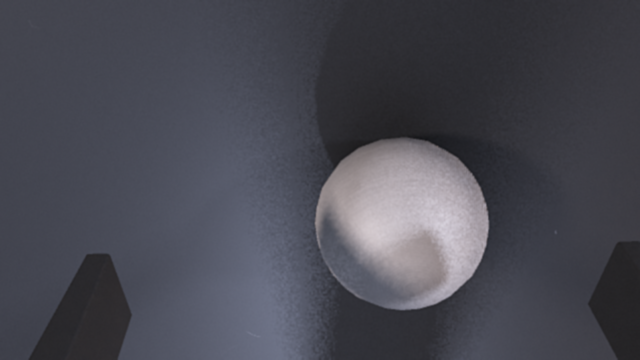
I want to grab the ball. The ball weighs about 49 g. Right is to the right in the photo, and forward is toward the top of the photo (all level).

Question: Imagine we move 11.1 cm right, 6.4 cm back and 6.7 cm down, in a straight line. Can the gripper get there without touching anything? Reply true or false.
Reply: false

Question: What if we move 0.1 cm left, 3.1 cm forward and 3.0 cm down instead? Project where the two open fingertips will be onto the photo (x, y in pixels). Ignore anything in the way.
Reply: (122, 88) and (582, 79)

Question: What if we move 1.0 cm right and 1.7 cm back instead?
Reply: (180, 333) and (618, 322)
